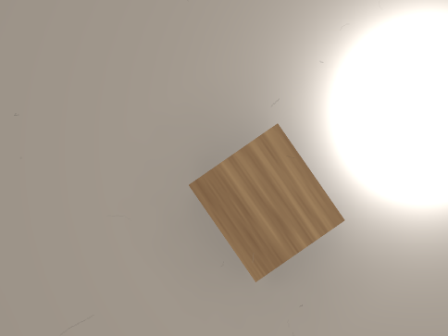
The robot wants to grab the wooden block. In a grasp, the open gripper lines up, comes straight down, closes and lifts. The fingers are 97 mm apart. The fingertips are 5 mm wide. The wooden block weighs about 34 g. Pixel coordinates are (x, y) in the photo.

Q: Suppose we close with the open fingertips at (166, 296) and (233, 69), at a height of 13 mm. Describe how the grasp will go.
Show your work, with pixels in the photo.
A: Way in: clear.
The fingers overlap it by 16 mm from their tips.
They meet a corner or a slope.
That's too steep for friction to hold.
Answer: It slips out as the fingers close.
